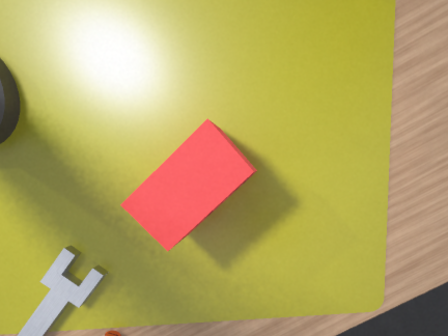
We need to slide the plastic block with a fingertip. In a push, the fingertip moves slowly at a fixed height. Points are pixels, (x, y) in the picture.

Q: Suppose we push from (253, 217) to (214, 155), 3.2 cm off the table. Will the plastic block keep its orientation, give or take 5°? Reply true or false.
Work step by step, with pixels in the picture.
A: In the picture, it goes mostly up.
The center of mass is at (196, 186).
The push's line passes right of the center of mass.
Pushing up, right of the center of mass, turns it counterclockwise.
Answer: false
